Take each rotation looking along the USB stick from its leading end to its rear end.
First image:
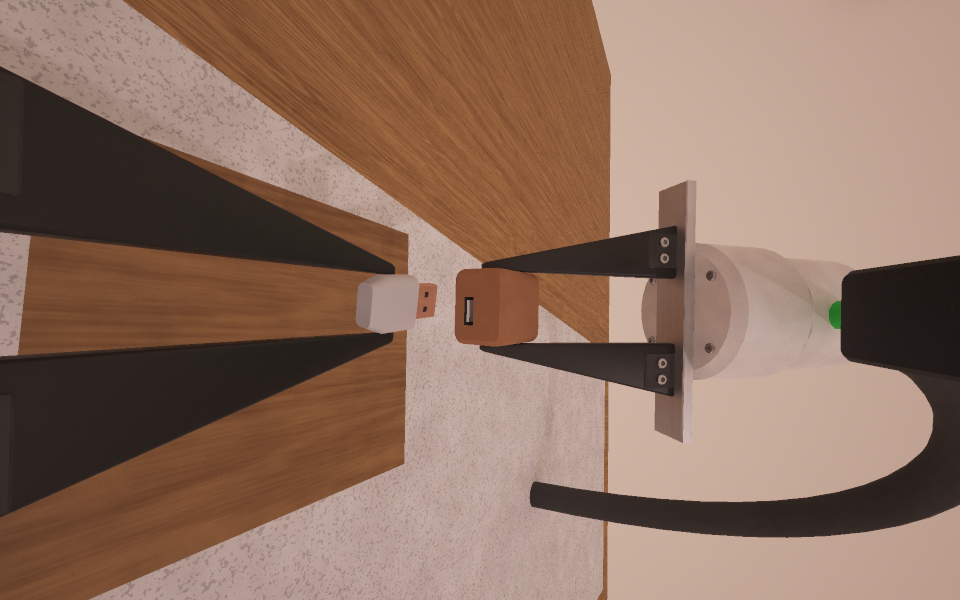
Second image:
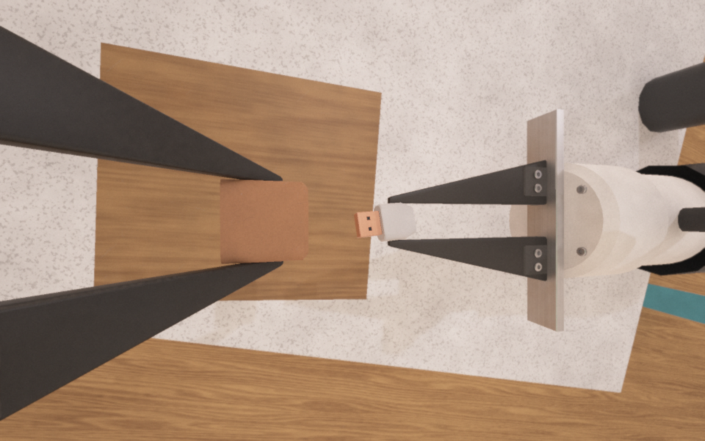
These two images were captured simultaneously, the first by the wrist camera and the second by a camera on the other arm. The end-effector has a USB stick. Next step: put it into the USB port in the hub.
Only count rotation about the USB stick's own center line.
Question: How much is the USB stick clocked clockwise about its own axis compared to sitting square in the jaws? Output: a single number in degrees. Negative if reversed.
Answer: -10.8
